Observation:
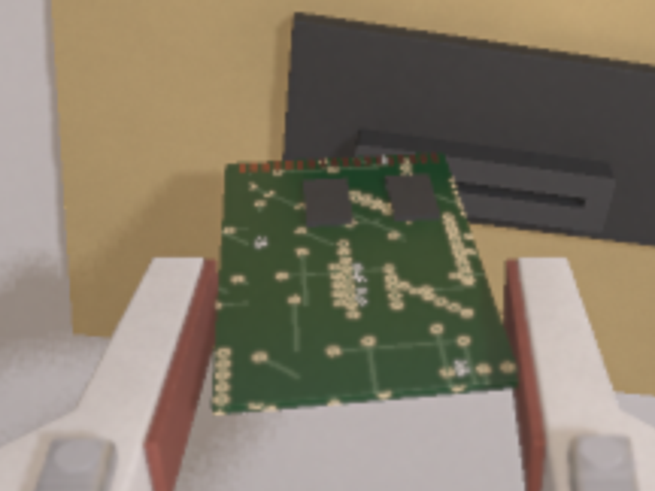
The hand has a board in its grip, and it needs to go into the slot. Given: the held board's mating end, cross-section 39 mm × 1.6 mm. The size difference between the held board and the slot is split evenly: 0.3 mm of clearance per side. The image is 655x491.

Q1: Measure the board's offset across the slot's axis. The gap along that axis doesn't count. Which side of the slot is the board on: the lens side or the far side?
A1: the lens side
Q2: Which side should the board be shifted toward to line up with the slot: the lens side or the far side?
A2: the far side
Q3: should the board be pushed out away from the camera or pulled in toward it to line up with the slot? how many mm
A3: pushed out away from the camera, 7.7 mm
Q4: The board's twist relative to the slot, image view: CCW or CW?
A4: CCW
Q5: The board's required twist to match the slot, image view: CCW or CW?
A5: CW
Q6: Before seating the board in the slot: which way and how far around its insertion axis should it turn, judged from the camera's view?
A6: clockwise 8°
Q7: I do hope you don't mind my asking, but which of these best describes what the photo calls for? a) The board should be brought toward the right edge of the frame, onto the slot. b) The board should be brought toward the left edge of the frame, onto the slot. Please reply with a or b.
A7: a
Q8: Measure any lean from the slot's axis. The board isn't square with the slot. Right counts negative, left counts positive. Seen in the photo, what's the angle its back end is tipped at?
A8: -7°
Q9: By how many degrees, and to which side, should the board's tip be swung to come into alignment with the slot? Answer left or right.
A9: 7 degrees, right
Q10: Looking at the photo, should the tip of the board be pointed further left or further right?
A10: It should be pointed further right.
